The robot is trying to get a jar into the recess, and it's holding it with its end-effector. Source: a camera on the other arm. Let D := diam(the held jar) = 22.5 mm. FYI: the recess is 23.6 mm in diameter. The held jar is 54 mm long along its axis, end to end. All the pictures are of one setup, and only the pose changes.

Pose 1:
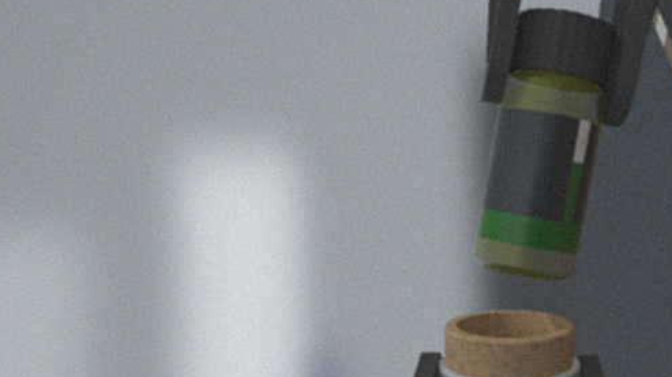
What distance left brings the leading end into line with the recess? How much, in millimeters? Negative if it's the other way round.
+3
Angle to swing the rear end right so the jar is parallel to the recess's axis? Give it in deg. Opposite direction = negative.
-10
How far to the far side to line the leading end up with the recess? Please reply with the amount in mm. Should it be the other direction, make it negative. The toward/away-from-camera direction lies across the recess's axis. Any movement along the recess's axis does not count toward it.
0
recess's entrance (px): [509, 324]

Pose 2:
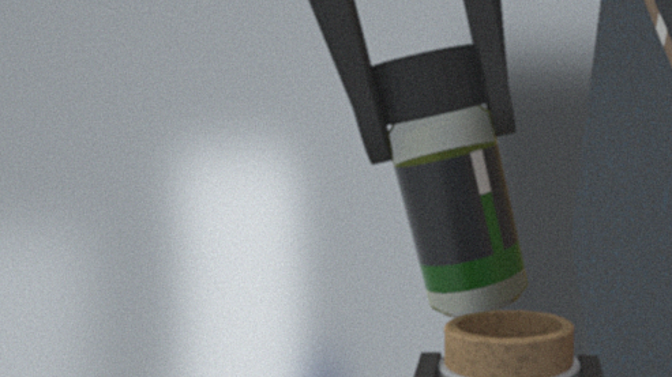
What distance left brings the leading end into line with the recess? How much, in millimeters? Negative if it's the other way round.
-6
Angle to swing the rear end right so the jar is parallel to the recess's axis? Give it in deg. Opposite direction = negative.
+13
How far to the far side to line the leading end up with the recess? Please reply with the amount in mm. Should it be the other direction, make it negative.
-2
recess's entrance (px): [509, 324]

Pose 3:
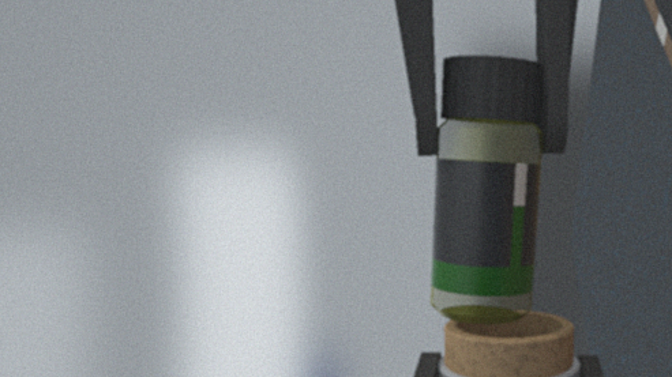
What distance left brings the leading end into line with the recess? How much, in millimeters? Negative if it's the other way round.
-6
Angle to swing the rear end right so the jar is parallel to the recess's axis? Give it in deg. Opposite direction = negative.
-3
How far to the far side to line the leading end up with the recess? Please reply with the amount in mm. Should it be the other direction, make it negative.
0
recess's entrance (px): [509, 324]

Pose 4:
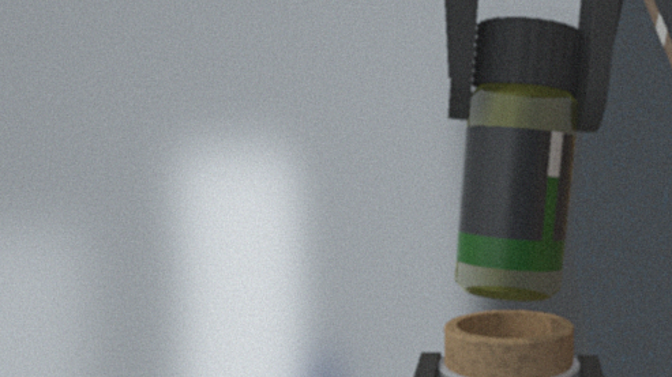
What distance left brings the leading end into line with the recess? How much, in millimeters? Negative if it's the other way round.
-1
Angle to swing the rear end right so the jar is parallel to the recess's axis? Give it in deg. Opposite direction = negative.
-5
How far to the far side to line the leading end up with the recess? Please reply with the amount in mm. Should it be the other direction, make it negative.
+7
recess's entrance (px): [509, 324]

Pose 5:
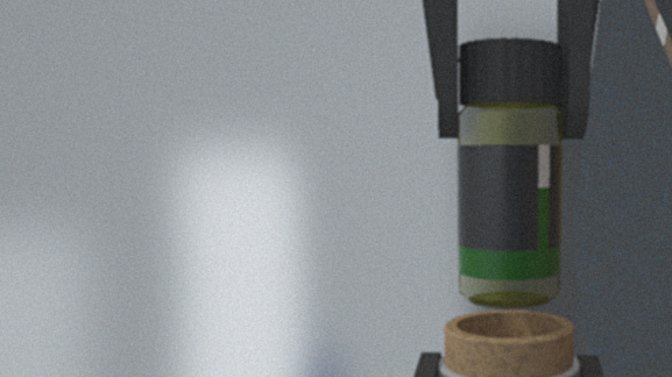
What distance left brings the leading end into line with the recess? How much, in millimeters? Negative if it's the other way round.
0
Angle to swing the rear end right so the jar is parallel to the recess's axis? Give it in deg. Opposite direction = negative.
0
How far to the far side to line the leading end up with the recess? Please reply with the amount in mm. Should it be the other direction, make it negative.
0
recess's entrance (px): [509, 324]

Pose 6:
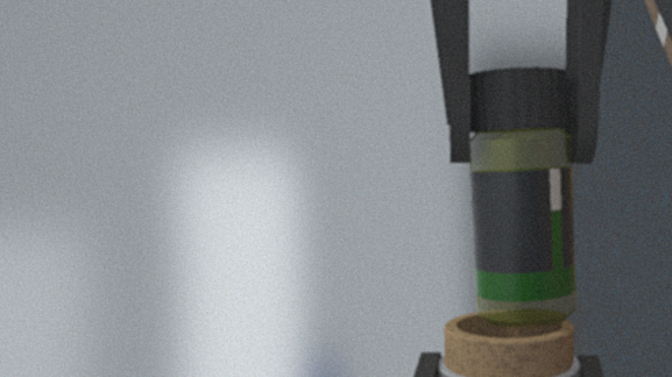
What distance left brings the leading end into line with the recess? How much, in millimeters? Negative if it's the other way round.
+4
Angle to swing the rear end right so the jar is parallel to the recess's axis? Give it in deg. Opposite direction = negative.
+3
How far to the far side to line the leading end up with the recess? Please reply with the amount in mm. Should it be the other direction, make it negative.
-3
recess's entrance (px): [509, 324]

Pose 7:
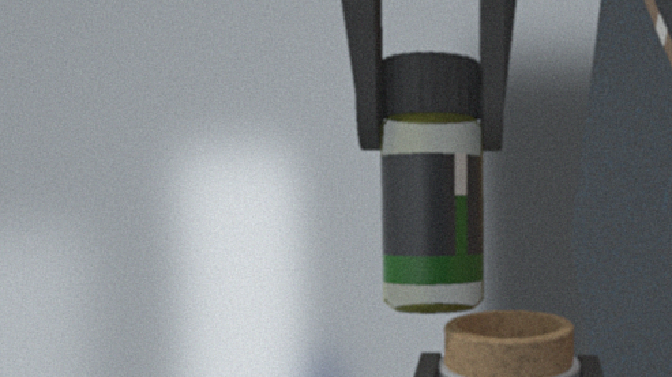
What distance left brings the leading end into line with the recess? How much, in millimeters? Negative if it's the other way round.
-17
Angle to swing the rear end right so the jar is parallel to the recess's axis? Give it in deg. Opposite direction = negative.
0
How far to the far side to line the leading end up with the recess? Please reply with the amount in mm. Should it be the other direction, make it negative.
-3
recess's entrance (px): [509, 324]

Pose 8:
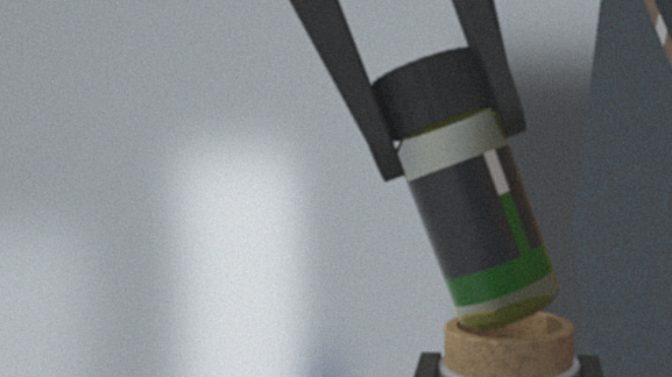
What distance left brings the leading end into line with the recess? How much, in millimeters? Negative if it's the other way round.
+1
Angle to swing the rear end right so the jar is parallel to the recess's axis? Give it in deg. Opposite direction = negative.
+20
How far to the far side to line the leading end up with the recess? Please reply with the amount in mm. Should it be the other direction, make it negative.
+6
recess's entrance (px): [509, 324]
